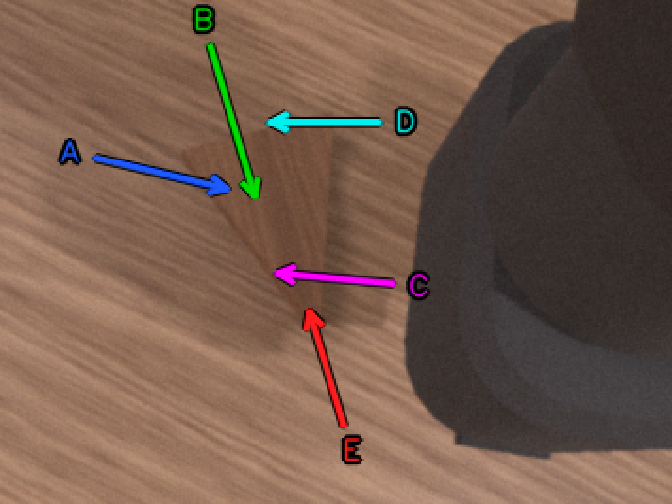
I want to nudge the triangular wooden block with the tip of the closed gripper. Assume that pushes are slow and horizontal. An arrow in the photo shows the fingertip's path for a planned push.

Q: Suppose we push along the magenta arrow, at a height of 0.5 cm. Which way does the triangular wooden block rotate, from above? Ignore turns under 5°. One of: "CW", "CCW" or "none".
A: CW
